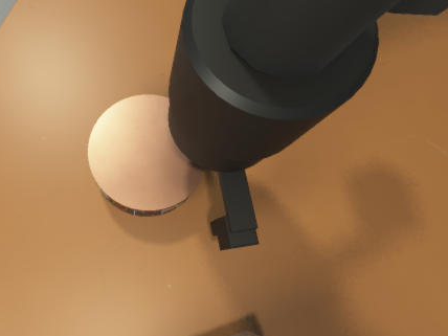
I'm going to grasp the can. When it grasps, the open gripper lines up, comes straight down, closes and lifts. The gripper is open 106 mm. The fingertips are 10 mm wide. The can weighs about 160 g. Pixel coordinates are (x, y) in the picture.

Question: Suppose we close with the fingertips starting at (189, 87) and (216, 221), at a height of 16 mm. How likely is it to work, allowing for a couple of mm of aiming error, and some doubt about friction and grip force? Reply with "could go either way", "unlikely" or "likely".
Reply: unlikely
